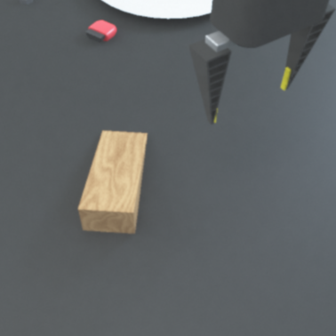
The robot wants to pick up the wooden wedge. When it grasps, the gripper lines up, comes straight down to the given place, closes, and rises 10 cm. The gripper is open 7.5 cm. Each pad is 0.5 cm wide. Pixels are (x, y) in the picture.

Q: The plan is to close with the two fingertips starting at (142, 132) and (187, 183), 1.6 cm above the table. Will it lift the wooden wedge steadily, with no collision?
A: No
